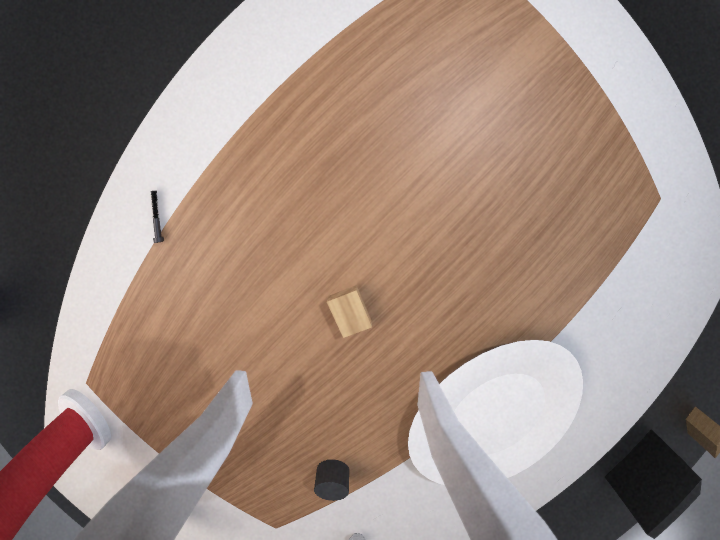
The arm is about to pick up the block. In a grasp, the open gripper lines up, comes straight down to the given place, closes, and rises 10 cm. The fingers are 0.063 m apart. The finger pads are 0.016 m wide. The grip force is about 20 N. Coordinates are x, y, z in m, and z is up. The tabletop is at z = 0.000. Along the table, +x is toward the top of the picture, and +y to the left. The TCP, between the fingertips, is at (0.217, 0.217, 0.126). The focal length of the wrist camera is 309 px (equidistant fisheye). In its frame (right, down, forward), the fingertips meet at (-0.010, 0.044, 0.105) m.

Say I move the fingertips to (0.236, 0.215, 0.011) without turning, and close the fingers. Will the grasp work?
No.

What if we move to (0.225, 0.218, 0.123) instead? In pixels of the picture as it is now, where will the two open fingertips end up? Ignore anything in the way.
(245, 365) and (415, 366)

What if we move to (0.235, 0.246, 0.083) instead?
(217, 303) and (343, 304)

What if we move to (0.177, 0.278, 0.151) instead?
(129, 471) and (256, 502)

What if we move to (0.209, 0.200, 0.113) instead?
(300, 387) and (451, 383)
